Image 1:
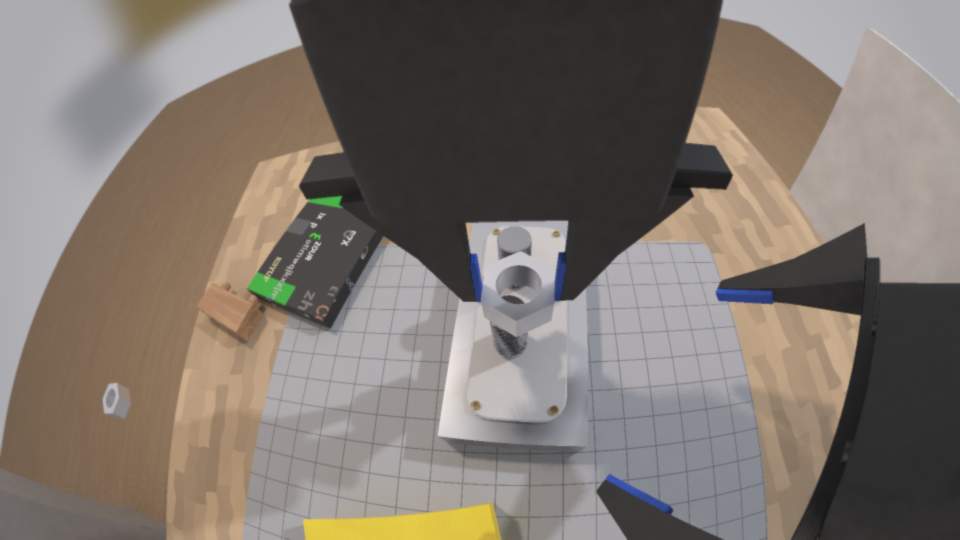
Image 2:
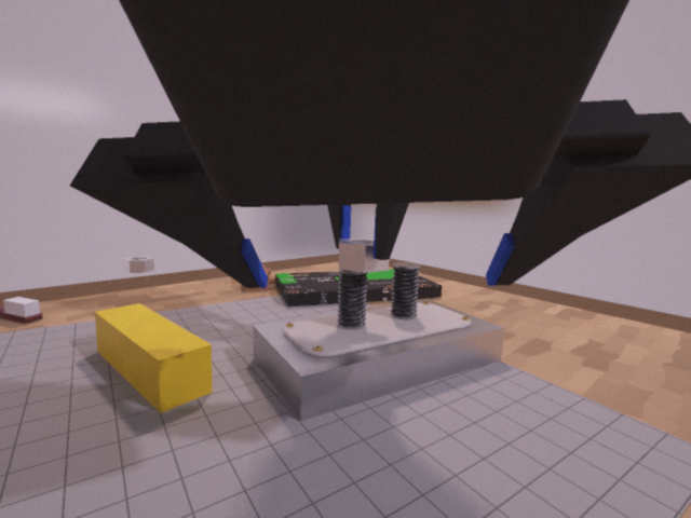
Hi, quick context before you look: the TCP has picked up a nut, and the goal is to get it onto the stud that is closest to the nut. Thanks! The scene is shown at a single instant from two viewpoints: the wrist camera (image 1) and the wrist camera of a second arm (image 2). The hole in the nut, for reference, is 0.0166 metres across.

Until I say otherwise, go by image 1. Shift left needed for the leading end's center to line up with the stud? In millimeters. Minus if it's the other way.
+4
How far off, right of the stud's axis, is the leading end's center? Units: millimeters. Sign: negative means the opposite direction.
+4
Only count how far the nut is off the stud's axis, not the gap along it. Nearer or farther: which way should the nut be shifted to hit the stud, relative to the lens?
Nearer
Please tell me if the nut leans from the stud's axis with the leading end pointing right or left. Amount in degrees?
0°
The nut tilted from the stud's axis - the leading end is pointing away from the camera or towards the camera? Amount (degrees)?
0°
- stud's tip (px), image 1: (508, 311)
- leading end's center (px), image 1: (518, 302)
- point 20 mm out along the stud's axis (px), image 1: (506, 284)
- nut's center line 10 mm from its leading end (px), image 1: (518, 289)
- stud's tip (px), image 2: (353, 269)
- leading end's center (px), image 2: (362, 267)
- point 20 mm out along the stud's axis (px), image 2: (354, 232)
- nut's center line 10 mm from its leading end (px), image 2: (363, 248)
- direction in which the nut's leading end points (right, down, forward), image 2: [-0.03, 0.99, 0.15]
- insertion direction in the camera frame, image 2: [-0.03, 0.99, 0.15]
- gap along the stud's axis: 2 mm
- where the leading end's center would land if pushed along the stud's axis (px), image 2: (362, 270)
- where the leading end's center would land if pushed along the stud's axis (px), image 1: (518, 304)
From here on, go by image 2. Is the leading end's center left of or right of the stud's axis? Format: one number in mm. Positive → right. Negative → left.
+5
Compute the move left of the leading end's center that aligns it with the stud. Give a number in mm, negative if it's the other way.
+5
